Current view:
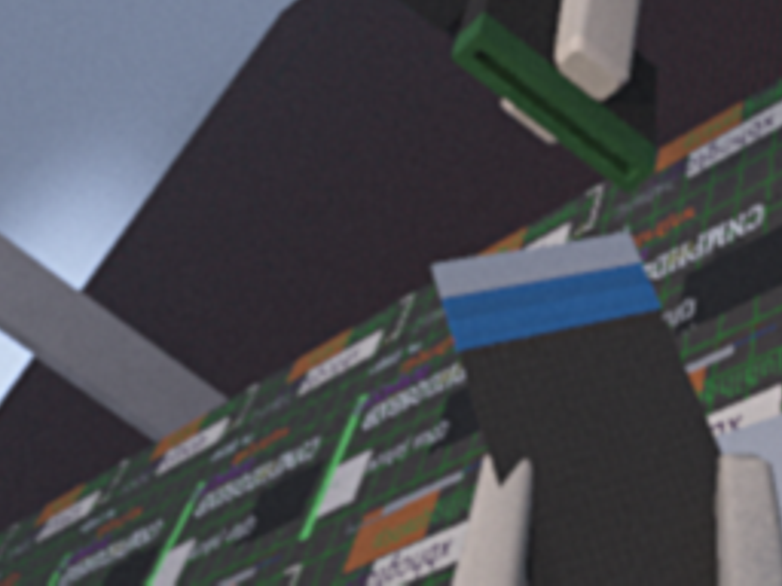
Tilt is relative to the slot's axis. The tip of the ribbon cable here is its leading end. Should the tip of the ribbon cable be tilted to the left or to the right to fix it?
The tip should be tilted to the right.
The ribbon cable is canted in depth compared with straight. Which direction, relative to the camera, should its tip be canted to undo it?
Away from the camera
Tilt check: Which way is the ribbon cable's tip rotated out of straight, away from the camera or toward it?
The tip is rotated 20° toward the camera.
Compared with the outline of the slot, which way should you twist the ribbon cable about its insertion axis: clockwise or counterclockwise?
Twist it clockwise.
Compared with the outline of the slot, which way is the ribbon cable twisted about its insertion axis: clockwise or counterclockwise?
It's twisted counterclockwise.
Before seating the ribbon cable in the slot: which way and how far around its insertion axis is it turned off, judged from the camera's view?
counterclockwise 22°
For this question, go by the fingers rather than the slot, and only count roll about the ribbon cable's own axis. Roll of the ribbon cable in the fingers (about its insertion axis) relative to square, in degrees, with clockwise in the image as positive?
25°
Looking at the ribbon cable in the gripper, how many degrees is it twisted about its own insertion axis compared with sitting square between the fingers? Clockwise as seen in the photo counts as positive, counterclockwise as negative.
25°
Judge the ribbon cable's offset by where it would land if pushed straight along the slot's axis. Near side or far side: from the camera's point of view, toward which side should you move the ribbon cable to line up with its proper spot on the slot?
Near side
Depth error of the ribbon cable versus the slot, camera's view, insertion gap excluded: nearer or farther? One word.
farther
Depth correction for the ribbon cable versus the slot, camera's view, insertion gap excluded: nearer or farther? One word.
nearer
